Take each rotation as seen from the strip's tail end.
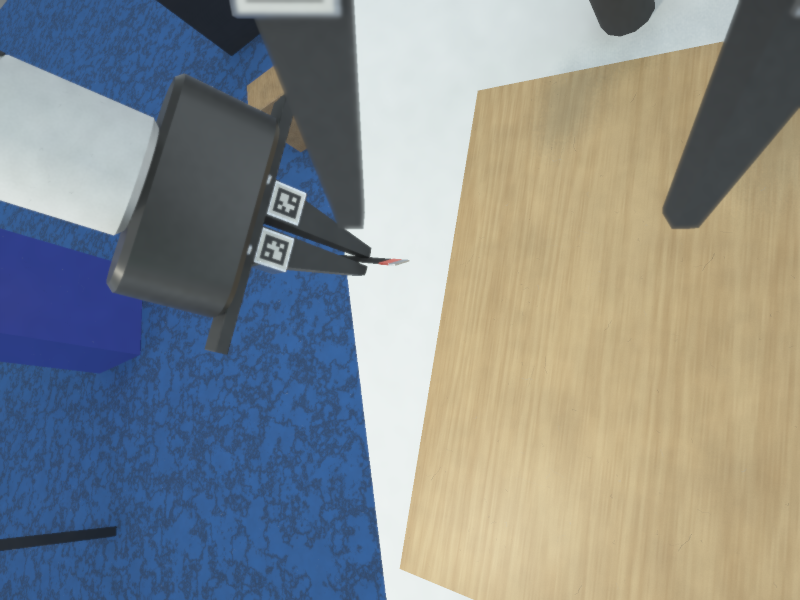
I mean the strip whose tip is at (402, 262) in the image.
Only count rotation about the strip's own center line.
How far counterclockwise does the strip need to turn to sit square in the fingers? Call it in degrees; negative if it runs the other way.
27.3
